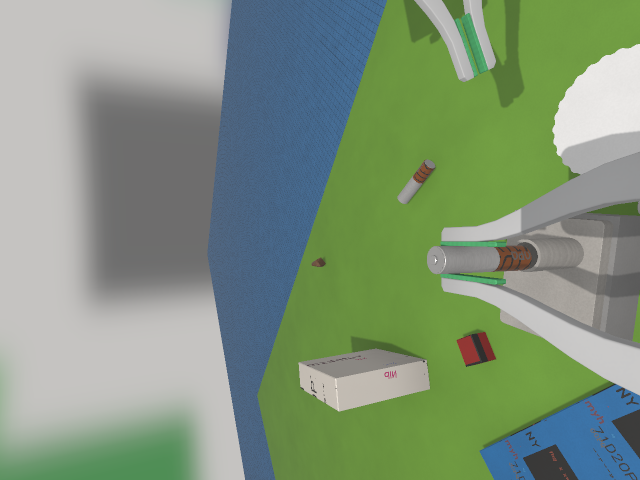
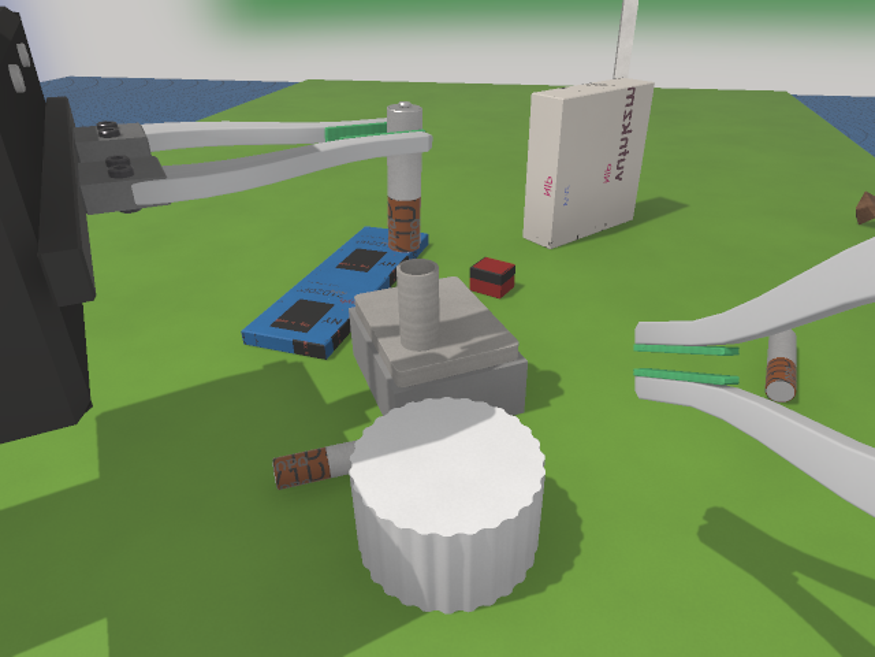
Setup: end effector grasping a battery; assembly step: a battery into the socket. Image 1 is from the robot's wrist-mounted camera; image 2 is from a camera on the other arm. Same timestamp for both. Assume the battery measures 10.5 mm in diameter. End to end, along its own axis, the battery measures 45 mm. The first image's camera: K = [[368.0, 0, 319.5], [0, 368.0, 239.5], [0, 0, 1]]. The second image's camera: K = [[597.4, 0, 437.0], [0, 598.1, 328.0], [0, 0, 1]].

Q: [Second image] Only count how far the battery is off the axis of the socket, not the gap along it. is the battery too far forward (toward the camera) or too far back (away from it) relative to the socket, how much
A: too far forward, 1.6 mm

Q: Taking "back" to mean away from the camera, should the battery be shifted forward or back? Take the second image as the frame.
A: back

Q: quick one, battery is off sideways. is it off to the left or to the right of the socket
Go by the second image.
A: to the left

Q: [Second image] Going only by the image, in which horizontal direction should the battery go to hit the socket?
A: Rightward

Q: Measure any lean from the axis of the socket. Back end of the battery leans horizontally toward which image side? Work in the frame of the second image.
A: Right
